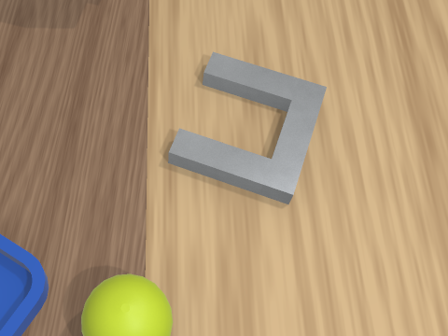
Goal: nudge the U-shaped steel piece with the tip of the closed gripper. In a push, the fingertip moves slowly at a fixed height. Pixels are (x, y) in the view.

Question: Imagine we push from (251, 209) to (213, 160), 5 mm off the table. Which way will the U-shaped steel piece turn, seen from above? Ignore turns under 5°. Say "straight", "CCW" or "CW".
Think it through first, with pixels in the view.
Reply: In the view, it goes mostly up.
The center of mass is at (259, 127).
The push's line passes left of the center of mass.
Pushing up, left of the center of mass, turns it clockwise.
Answer: CW
